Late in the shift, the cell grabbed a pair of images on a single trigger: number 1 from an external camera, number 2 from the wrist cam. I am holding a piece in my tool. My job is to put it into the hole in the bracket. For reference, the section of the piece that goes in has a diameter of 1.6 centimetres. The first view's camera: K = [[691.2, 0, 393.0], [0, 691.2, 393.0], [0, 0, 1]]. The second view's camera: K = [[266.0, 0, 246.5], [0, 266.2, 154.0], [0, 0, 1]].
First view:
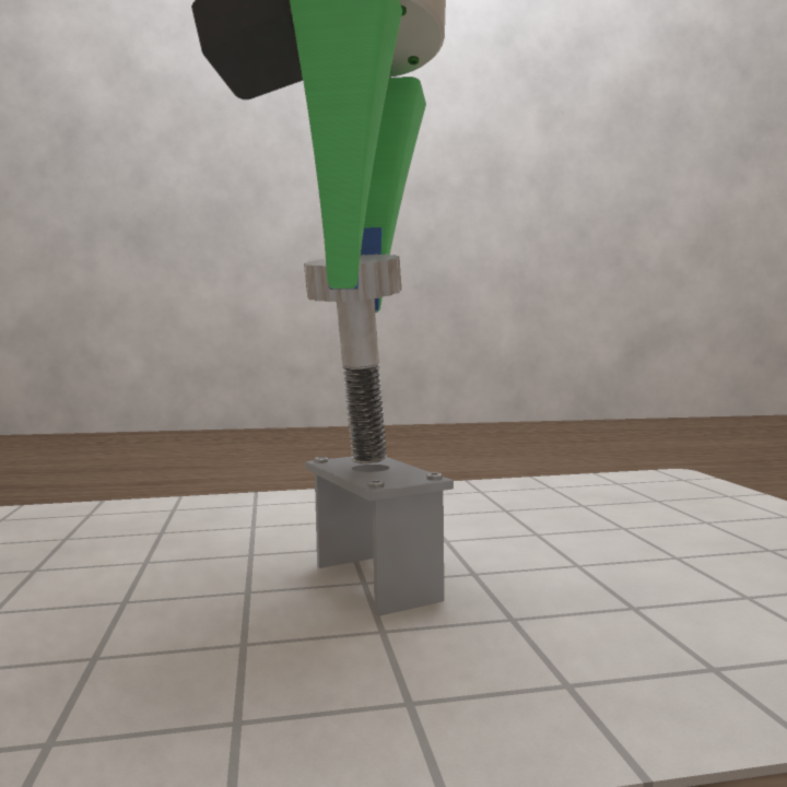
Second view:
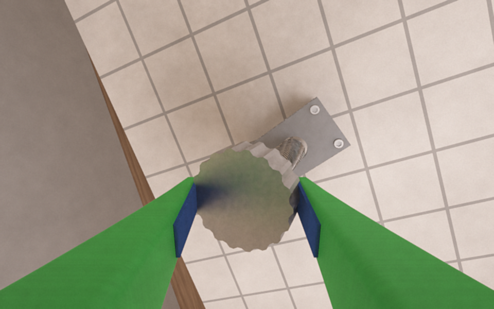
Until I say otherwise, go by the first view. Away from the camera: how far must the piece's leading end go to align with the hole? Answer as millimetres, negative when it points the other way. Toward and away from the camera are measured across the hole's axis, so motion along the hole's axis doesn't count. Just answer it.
0.5
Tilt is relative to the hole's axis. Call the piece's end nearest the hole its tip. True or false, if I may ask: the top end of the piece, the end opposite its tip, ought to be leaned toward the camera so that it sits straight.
False
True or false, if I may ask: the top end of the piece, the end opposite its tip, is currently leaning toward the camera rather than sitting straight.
True
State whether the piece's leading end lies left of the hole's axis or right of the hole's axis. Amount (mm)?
Left, 0.6 mm
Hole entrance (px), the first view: (370, 468)
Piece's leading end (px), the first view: (369, 457)
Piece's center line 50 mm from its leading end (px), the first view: (359, 345)
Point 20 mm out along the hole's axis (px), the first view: (369, 422)
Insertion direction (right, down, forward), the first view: [0.02, 1.00, 0.09]
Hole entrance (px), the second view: (294, 149)
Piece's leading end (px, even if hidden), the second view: (293, 150)
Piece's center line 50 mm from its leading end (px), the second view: (269, 172)
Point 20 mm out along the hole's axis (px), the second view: (293, 157)
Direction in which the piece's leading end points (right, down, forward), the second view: [0.38, -0.23, 0.90]
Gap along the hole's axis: 4.6 mm
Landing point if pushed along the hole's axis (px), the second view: (293, 148)
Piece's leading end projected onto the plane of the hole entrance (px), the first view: (369, 468)
